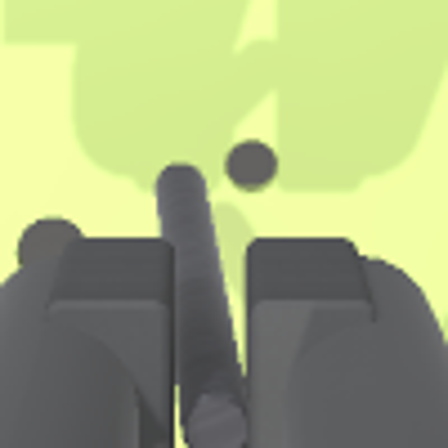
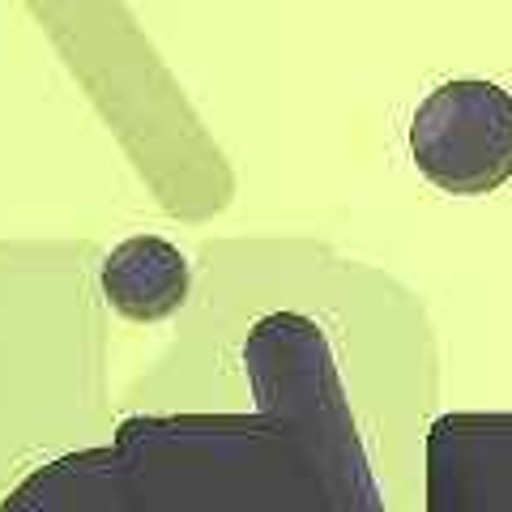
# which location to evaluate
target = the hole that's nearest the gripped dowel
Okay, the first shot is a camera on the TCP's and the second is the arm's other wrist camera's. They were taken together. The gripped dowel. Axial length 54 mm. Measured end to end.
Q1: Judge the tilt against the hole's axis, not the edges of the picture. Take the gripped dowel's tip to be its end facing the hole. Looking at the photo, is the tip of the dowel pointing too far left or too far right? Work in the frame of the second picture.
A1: It's pointing too far right.
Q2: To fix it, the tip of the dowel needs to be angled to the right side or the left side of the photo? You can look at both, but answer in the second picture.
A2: It needs to be angled to the left side.
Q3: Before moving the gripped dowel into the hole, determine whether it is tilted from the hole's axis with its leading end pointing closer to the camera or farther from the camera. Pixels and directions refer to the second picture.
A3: Farther
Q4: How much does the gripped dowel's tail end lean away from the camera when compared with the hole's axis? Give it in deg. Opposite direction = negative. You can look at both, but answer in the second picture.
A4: -7
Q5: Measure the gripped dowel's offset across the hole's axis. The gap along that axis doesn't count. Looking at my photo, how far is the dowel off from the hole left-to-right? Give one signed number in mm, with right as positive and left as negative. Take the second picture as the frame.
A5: +7 mm
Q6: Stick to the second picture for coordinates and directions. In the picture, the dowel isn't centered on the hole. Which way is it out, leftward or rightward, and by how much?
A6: Rightward, 7 mm
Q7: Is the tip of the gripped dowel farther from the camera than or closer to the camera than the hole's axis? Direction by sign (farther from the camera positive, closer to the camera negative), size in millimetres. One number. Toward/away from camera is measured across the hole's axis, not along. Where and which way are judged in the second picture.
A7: 3
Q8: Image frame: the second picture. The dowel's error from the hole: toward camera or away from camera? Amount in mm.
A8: Away from camera, 3 mm.
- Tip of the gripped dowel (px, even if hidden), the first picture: (180, 186)
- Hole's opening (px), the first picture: (252, 167)
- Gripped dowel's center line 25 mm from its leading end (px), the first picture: (194, 278)
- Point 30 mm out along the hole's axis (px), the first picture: (259, 239)
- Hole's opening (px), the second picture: (145, 279)
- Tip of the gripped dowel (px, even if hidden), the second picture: (285, 353)
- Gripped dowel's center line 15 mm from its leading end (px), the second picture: (312, 443)
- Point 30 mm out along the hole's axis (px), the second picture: (207, 503)
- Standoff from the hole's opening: 11 mm
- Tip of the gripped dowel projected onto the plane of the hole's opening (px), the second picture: (259, 283)
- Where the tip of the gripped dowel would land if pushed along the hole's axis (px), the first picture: (182, 163)
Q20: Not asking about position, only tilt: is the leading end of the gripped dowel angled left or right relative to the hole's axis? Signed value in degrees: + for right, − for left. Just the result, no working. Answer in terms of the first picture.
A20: -4
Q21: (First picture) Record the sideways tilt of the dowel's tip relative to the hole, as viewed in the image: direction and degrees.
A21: Left, 4°
